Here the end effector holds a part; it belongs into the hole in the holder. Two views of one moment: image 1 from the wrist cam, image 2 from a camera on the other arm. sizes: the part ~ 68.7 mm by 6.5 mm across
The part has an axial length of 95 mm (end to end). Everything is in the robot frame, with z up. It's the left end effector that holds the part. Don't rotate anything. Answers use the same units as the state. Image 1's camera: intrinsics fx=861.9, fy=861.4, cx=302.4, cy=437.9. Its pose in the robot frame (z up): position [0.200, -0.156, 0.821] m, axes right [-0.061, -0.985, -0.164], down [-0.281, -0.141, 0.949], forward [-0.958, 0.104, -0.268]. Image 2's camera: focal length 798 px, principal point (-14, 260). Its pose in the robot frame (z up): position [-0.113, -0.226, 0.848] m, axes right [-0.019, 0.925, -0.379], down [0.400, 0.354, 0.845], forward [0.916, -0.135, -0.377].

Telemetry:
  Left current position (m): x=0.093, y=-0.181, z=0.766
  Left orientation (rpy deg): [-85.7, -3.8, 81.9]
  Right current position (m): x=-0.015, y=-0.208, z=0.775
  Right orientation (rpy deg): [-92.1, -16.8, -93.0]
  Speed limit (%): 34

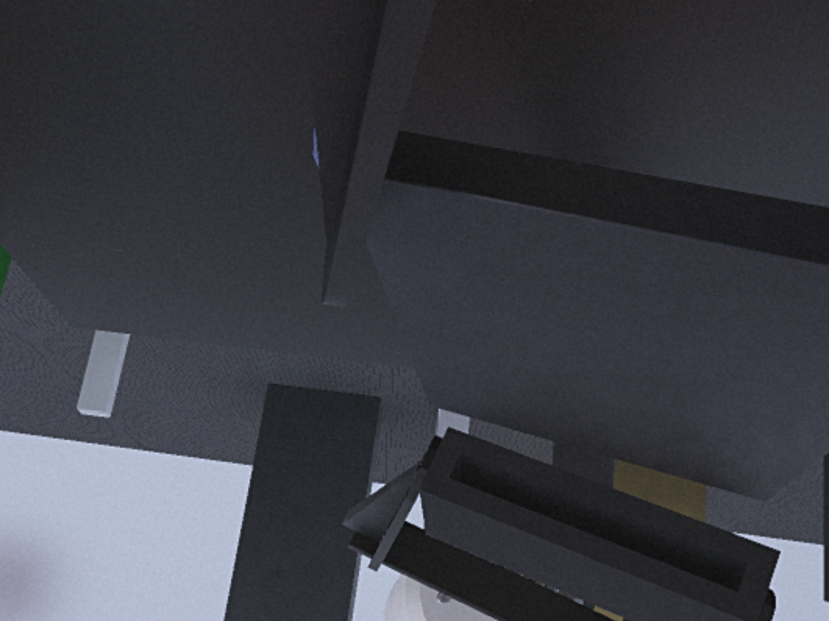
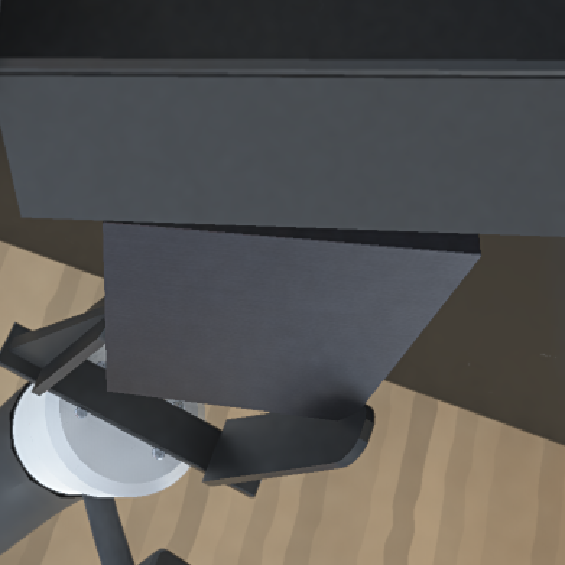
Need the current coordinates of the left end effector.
x=0.093, y=-0.181, z=0.766
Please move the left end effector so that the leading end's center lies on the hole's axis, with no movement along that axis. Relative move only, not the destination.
x=0.001, y=-0.004, z=0.007
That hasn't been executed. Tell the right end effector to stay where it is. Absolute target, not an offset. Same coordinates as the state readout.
x=-0.015, y=-0.208, z=0.775
